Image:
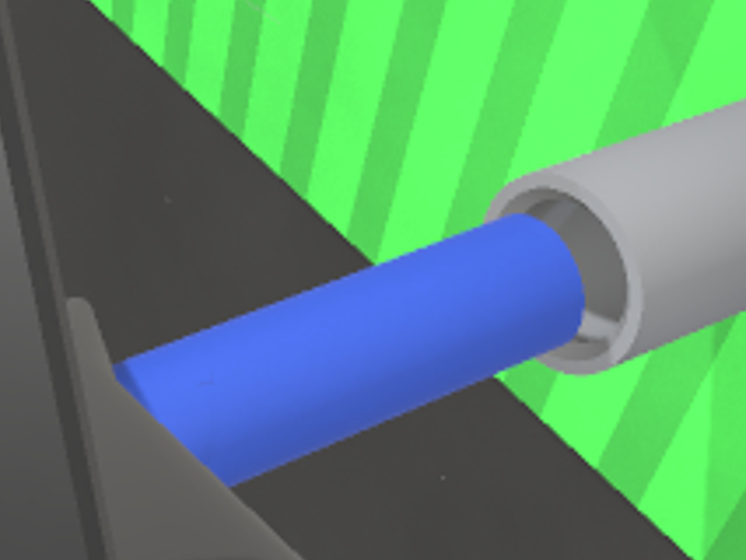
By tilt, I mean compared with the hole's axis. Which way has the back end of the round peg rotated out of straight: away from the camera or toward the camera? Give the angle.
Away from the camera, 3°
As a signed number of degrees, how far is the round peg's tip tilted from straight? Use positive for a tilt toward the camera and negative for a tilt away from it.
+3°
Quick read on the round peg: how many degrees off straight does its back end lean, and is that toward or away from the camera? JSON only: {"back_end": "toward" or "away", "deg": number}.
{"back_end": "away", "deg": 3}
